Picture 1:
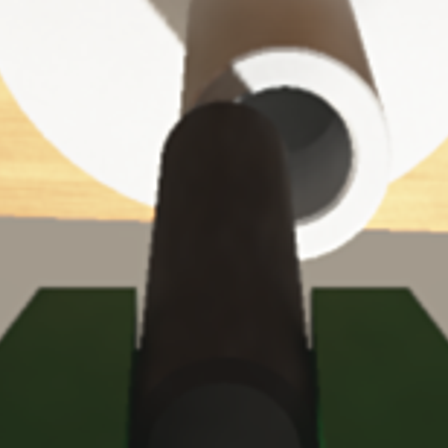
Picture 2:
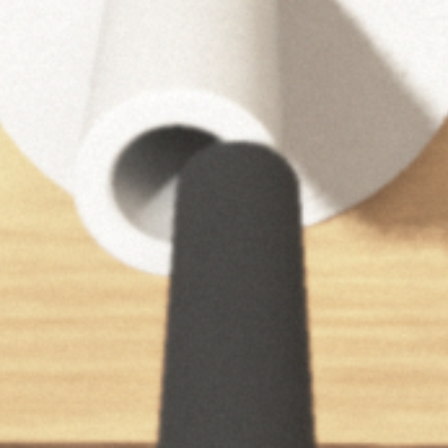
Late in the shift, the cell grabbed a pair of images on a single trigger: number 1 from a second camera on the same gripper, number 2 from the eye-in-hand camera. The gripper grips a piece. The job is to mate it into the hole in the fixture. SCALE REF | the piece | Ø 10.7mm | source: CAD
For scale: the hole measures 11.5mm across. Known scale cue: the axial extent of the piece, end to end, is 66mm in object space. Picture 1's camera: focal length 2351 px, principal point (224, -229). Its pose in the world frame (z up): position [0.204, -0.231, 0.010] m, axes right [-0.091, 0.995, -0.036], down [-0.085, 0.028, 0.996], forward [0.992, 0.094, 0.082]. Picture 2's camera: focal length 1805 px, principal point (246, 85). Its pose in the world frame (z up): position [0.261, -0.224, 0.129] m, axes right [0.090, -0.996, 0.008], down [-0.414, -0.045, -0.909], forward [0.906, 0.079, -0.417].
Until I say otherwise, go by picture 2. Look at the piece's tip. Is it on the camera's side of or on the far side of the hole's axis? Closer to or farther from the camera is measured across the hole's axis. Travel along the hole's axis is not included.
Camera's side

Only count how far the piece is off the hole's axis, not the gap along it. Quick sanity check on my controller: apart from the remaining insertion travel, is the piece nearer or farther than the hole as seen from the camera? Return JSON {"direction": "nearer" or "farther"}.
{"direction": "nearer"}

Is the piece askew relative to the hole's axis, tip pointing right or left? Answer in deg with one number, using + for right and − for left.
0

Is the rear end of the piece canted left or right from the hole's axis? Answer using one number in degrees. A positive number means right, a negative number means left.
0

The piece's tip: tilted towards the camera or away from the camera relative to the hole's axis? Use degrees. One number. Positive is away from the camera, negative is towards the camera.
0

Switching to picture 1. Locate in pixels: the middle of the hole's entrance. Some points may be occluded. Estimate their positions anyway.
(284, 155)

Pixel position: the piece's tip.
(223, 161)

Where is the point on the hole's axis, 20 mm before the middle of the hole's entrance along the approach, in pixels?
(291, 220)

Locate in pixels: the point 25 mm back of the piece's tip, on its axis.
(223, 247)

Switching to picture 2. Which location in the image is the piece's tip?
(238, 190)

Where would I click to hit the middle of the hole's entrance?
(179, 188)

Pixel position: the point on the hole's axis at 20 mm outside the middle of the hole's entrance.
(170, 312)

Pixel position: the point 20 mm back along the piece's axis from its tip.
(237, 317)

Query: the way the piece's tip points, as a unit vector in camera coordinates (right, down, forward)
[0.00, -0.42, 0.91]

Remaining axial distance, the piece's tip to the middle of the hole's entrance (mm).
1 mm

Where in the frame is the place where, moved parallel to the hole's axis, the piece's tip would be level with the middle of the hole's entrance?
(238, 183)

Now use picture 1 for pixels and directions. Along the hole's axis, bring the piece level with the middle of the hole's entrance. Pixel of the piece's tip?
(223, 158)
